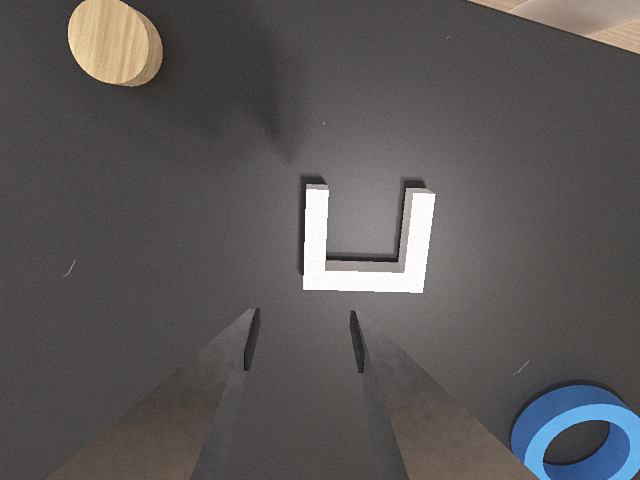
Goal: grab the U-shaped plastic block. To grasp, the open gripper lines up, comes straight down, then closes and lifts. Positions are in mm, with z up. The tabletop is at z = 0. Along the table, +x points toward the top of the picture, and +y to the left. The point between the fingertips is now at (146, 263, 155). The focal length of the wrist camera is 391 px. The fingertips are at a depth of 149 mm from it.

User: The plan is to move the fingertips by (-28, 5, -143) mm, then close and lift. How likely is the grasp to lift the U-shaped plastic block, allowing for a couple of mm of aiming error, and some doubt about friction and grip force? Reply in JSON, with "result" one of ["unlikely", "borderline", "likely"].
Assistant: {"result": "borderline"}

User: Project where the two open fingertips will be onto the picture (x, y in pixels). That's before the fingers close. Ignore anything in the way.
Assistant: (279, 257) and (324, 258)

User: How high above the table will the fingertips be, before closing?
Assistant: 12 mm

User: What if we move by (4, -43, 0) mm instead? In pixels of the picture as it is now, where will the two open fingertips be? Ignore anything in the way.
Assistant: (373, 306) and (462, 308)

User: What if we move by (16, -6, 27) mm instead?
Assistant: (265, 313) and (377, 315)

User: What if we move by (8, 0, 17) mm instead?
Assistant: (253, 318) and (355, 320)

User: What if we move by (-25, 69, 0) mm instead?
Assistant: (88, 373) and (175, 375)

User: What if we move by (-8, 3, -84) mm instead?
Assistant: (273, 259) and (330, 260)

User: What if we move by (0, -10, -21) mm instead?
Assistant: (289, 292) and (367, 294)

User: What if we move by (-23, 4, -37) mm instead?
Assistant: (263, 321) and (333, 322)

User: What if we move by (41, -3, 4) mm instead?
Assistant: (261, 212) and (361, 215)
